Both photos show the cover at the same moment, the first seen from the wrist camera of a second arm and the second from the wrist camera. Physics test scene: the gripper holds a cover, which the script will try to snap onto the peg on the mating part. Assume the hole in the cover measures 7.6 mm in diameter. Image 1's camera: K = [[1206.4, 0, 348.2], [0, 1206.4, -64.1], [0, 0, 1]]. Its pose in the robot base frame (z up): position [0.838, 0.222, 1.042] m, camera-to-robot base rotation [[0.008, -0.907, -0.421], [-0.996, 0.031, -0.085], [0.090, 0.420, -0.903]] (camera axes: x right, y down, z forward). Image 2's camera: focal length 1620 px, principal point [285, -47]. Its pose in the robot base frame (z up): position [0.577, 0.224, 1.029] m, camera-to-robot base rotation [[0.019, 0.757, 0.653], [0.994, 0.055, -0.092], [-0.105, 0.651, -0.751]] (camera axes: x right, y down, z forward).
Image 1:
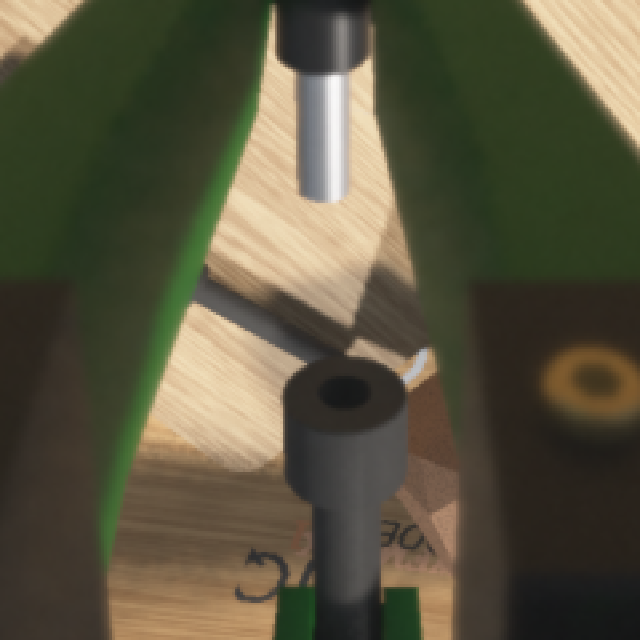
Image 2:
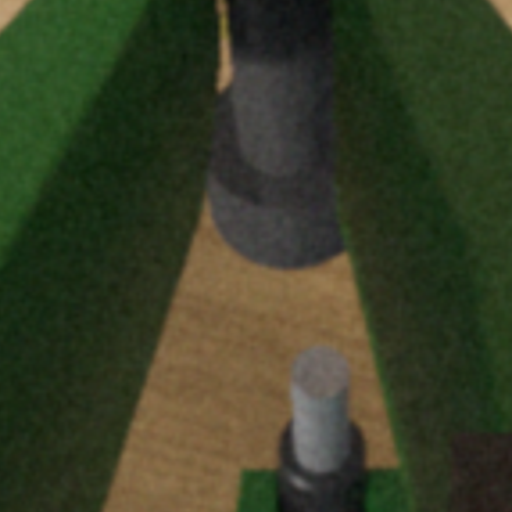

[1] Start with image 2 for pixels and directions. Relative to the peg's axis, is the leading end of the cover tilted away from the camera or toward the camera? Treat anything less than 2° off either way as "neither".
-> away

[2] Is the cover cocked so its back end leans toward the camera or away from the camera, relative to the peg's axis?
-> toward

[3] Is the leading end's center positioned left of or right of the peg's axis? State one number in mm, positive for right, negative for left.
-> -3

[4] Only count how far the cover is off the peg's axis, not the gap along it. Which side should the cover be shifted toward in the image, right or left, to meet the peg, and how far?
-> Right, 3 mm

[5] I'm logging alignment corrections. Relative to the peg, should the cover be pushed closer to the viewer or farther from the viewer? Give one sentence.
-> It should be pushed closer to the viewer.

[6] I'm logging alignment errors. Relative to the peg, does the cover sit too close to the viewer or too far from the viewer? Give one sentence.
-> It sits too far from the viewer.

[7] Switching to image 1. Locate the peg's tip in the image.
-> [323, 187]

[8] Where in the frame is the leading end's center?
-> [344, 392]

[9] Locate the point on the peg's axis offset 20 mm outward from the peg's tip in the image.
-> [324, 316]

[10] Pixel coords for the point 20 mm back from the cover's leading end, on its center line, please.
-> [346, 512]

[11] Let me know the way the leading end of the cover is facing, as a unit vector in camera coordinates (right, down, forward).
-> [-0.01, -0.96, -0.27]

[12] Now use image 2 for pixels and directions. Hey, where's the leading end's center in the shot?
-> [291, 197]

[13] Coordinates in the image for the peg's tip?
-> [320, 371]

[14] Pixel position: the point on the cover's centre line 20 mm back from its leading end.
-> [284, 88]

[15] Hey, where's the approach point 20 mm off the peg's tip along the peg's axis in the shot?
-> [318, 278]

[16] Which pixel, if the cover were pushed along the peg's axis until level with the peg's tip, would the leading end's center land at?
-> [298, 362]

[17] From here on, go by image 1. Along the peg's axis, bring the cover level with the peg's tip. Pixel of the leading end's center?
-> [344, 182]
